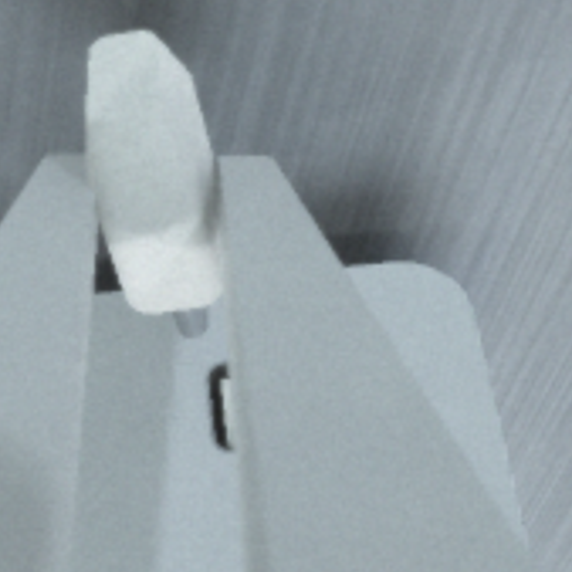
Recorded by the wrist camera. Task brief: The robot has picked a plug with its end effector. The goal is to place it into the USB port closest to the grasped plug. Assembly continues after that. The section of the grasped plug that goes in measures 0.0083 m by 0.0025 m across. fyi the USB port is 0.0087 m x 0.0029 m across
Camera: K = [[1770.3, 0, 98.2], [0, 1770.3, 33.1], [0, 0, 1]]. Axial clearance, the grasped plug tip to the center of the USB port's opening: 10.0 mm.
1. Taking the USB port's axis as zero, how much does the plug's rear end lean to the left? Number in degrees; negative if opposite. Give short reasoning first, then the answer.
Tip at [193, 301]
20 mm back along its center line: [143, 140]
If it were straight, that would be at [173, 149]
The difference has a component of 29.3 px to the left
At about 13.01 px/mm, that's 29.3 / 13.01 = 2.3 mm
Its rear end leans asin(2.3 / 20) = 7° that way, so its tip points to the right
So: +7

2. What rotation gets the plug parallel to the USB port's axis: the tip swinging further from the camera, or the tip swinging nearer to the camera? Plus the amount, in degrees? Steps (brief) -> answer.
If it were straight, the plug would be seen about 35° from end-on
It's seen about 40° from end-on
Its rear end leans 40 - 35 = 5° further from the camera, so its tip points nearer to the camera
So: 5° further

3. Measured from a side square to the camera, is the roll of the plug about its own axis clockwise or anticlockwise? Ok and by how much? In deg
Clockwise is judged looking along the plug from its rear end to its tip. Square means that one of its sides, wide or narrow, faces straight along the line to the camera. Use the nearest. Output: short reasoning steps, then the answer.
Across its tip, its midline runs from [178, 302] to [207, 299]
Square to the camera, that would run from [179, 305] to [207, 296]
So it's rolled about 13° clockwise
So: 13° clockwise

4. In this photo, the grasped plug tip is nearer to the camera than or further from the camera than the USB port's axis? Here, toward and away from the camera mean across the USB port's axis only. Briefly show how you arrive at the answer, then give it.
Tip at [193, 301], USB port at [228, 406]
Gap along the axis ≈ 10.0 mm
Pushed straight in, it lands at [201, 366]
Its miss has a component of 43.3 px further from the camera
Scale that way ≈ 9.81 px/mm
Offset = 43.3 / 9.81 = 4.4 mm
So: further

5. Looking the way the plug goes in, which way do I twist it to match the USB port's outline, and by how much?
Counterclockwise, 4°
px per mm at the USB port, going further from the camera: 10.0
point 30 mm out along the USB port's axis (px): [203, 191]
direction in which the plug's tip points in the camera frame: [0.23, 0.72, 0.65]
